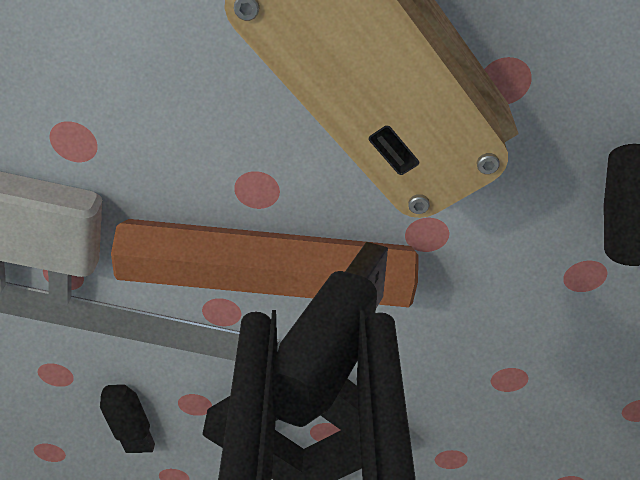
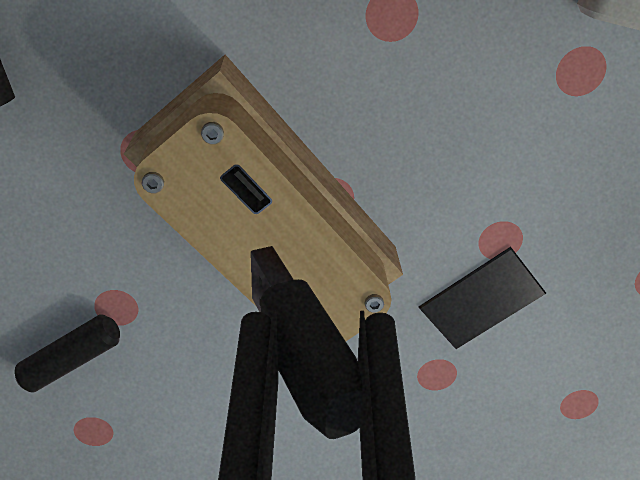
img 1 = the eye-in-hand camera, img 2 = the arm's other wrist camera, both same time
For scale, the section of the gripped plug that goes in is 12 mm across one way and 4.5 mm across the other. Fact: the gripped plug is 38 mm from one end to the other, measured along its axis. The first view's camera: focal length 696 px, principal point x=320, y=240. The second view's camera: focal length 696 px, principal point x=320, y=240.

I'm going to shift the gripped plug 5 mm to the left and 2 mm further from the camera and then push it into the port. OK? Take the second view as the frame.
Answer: Not yet. Tilt the gripped plug's back end 22° to the left and 4° nearer to the camera, pivoting on its tip. Twist it 39° anticlockwise, as seen from its back end. Then make that move, and push it straight in.
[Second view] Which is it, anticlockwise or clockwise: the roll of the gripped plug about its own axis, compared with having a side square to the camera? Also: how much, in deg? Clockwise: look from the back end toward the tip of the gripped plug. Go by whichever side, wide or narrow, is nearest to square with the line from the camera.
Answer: clockwise, 22°
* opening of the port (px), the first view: x=394, y=150
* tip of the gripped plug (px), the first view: x=374, y=269
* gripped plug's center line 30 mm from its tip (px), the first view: x=311, y=367
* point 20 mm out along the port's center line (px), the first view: x=397, y=200
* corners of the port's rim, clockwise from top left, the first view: x=369, y=138, x=387, y=126, x=418, y=163, x=400, y=174
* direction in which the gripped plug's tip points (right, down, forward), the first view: [0.40, -0.49, 0.78]
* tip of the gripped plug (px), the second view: x=261, y=272
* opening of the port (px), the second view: x=246, y=189
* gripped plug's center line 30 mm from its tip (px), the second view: x=324, y=379
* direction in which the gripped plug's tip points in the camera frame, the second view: [-0.40, -0.54, 0.74]
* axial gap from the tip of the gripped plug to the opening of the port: 41 mm
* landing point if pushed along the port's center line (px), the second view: x=267, y=184
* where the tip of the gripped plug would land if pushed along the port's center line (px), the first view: x=371, y=155
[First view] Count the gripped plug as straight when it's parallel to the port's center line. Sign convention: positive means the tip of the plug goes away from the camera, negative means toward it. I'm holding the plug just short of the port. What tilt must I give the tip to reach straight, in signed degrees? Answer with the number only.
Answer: -9
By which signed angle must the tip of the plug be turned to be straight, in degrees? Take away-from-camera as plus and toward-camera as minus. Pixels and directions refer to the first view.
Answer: -9°
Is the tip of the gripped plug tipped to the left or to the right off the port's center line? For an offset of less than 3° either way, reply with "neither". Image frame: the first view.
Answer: right
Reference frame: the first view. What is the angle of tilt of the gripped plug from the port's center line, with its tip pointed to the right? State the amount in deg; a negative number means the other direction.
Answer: 20
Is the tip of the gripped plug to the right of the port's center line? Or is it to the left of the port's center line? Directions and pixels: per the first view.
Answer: left
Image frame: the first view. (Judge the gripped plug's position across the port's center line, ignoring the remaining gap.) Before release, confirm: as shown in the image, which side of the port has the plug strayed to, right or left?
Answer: Left
